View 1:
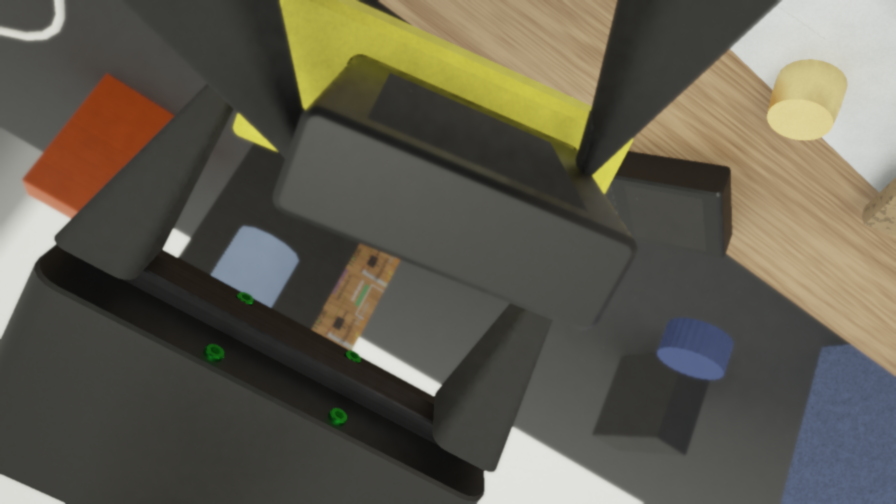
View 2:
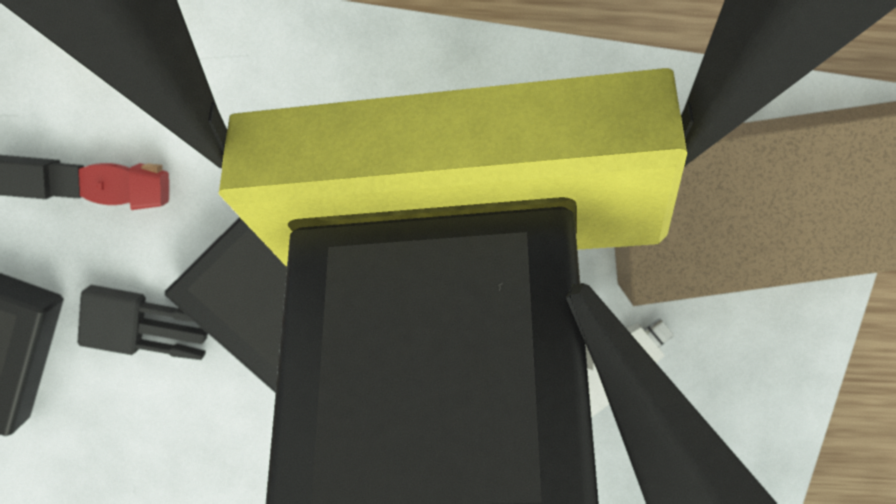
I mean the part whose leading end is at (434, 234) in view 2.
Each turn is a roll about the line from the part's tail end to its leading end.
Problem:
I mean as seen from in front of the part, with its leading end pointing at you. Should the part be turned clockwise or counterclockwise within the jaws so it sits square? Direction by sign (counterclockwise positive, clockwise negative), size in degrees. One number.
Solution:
-22.7

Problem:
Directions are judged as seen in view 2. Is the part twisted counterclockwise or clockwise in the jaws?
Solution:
clockwise

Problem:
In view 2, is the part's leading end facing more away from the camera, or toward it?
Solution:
away

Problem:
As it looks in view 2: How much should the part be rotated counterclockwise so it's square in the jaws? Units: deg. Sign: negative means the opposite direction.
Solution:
+22.7

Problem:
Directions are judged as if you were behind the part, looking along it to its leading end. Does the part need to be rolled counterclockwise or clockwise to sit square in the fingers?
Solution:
counterclockwise
